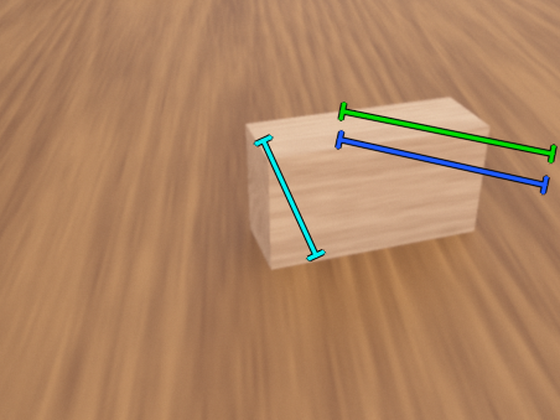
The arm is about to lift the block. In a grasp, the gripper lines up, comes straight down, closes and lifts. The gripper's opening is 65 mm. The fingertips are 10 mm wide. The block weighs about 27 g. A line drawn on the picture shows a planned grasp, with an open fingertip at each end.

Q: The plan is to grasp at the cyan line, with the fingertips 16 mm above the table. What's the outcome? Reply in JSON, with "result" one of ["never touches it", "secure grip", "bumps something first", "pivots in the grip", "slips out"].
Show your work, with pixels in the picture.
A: Open fingertips: (263, 140) and (315, 255)
Way in: clear.
The fingers overlap it by 17 mm from their tips.
Width at the pads: 21 mm
Once gripped, the pads press on it head-on.
Weight: about 27 g
Center of mass: (364, 179), 23 mm horizontally from the middle of where it's gripped
The pads can hold that.
Answer: {"result": "secure grip"}
